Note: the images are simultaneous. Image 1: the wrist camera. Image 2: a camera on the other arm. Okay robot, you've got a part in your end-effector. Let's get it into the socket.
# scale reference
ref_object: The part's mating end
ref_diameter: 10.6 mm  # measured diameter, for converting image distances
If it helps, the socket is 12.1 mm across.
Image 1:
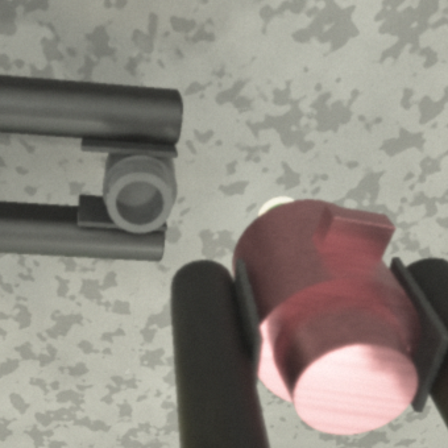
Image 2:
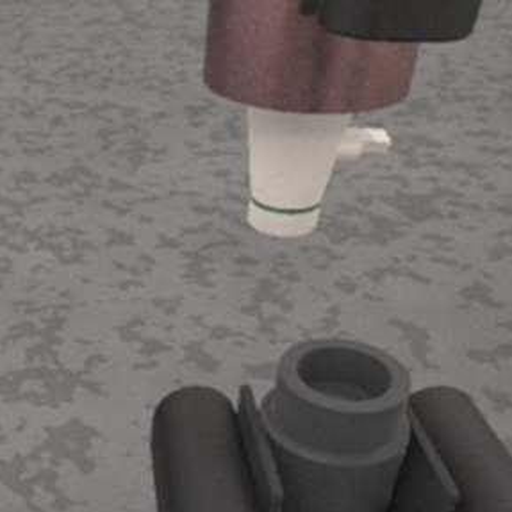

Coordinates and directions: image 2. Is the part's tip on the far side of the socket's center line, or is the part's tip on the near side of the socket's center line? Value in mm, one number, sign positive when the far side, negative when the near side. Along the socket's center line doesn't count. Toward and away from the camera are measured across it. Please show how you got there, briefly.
Image 2: tip at (281, 222), socket at (344, 372)
Image 1: tip at (279, 216), socket at (139, 203)
Let g be the gap along the axis, d the offset away from image 2's camera, and s the offset to the right in image 2
s ≈ -12.3 mm
In image 2 it looks 21.0 mm out along the axis: 0.84 g + 0.55 d + 0.04 s = 21.0
In image 1 it looks 34.0 mm across the axis (right is positive): 0.92 d - 0.39 s = 34.0
Solving: g = 4.8 mm, d = 31.7 mm
Final answer: +31.7
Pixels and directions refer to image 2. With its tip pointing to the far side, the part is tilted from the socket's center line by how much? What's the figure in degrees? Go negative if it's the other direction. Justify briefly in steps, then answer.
If it were straight, the part would be seen about 66° from end-on
It's seen about 66° from end-on
Its back end leans 66 - 66 = 0°
Final answer: 0
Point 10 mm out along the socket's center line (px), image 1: (139, 221)
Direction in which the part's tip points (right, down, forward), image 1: [0.01, -0.57, 0.82]
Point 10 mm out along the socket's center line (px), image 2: (360, 304)
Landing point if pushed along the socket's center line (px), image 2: (277, 250)
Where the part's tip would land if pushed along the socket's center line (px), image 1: (275, 207)
